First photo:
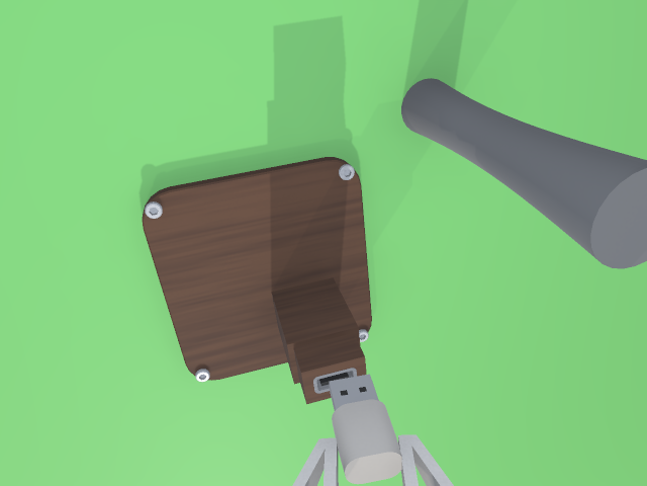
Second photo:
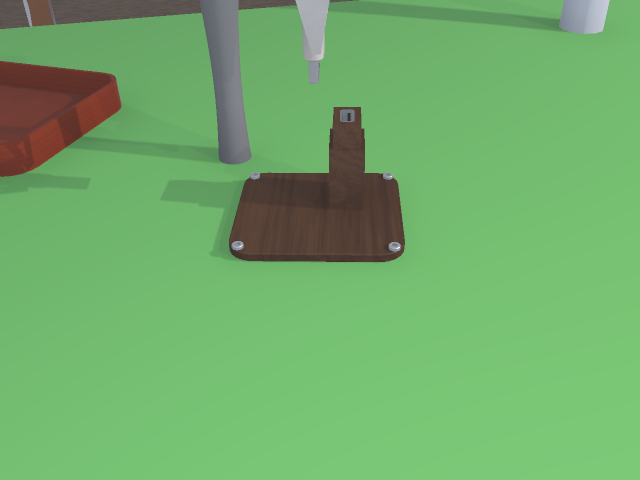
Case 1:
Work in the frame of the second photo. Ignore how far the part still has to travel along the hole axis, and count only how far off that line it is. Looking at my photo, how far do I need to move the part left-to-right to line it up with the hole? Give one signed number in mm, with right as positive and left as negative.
+16.0 mm

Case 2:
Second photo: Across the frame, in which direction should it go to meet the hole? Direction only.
right

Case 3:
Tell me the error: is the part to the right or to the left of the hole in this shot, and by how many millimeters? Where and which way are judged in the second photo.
To the left, 16.0 millimeters

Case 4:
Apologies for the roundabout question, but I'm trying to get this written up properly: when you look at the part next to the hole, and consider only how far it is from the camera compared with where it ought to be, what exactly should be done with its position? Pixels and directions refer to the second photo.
Move it closer to the camera

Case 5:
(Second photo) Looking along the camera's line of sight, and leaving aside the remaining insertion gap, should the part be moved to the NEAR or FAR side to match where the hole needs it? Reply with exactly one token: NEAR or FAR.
NEAR

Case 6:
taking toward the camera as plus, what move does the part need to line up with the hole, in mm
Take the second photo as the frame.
+1.2 mm

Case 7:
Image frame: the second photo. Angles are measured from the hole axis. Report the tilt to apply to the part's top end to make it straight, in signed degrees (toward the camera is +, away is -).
-5°

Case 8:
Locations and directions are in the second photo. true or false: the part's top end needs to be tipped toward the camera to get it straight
false
